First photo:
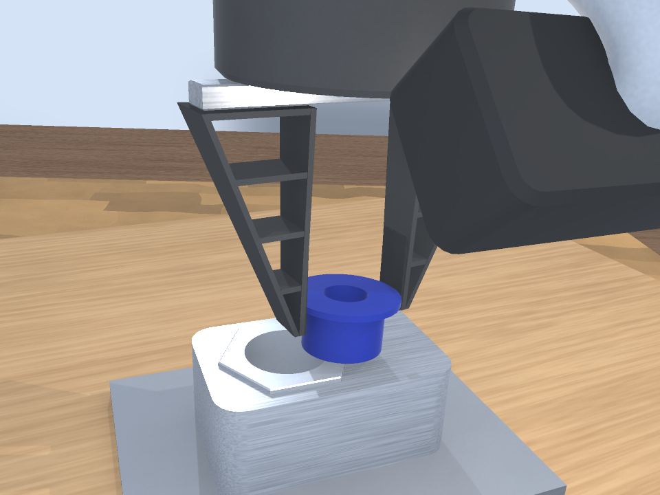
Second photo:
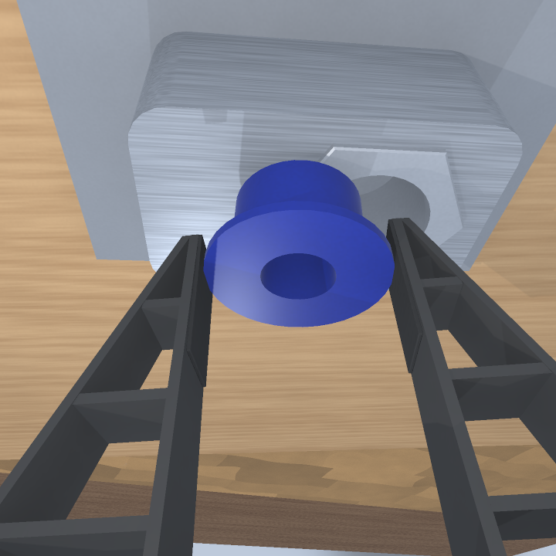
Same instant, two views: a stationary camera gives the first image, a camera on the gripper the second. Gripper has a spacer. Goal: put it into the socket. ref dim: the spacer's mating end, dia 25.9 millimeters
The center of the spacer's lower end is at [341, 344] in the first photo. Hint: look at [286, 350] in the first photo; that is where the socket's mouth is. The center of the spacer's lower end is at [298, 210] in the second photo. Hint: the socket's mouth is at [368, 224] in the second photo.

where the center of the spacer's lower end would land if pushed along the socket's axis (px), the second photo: [297, 201]
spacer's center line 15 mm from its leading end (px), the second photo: [298, 266]
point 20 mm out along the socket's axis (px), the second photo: [384, 294]
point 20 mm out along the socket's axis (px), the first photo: [287, 294]
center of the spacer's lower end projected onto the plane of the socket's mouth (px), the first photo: [340, 351]
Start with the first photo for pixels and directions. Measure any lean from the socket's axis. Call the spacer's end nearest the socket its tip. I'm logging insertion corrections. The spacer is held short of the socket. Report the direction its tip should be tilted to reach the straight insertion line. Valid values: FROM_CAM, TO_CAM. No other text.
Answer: FROM_CAM
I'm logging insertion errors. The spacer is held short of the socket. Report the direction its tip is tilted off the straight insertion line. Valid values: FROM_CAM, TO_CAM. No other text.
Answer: TO_CAM
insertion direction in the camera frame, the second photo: [-0.03, -0.76, 0.65]
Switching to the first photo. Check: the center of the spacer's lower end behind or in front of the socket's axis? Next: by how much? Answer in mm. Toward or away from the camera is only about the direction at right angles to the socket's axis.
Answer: behind, 0.7 mm
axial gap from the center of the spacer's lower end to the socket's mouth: 2.6 mm
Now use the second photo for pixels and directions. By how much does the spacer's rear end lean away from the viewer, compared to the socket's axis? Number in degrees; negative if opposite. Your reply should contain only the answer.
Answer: 2
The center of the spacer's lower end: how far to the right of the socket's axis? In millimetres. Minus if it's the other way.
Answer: -14.3
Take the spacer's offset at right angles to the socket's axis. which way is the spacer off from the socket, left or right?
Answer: left
